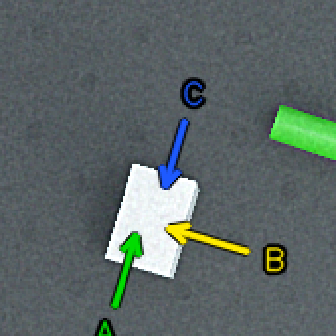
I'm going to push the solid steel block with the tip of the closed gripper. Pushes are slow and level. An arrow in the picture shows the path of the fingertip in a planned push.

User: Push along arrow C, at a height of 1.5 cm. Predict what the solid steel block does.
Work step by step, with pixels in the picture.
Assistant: The push goes from (184, 121) to (165, 185).
In the picture, it goes mostly down.
The center of mass is at (153, 222).
The push's line passes through the center of mass.
Pushing down, through the center of mass, slides it with almost no turn.
Answer: It slides along with almost no turn.
